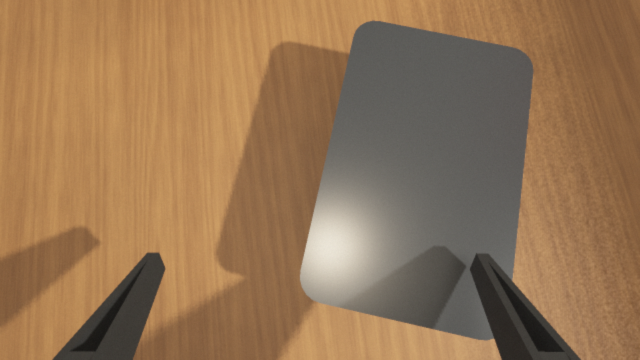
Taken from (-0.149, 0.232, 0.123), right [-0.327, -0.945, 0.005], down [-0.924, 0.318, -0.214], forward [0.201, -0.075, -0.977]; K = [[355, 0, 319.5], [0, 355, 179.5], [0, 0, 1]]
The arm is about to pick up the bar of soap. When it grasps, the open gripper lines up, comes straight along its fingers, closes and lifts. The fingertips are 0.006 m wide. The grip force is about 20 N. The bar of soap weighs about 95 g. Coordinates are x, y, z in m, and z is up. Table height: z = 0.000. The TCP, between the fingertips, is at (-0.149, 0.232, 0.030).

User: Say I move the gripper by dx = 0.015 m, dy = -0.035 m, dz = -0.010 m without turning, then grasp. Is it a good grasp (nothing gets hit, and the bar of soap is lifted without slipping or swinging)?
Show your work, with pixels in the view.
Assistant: Open fingertips: (281, 173) and (546, 174)
Their height above the table: 0.020 m
Way in: clear.
The fingers overlap it by 0.012 m from their tips.
Width at the pads: 0.059 m
Once gripped, the pads press on it about 15° from head-on.
Weight: about 95 g
Center of mass: (412, 174)
The pads can hold that.
Answer: Yes

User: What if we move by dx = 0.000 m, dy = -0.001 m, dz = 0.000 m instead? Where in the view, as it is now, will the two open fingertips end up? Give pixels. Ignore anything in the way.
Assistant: (167, 258) and (477, 259)

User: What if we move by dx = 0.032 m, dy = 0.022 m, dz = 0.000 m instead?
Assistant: (54, 173) and (349, 174)

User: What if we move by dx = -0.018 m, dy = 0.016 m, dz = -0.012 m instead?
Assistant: (140, 343) and (427, 343)
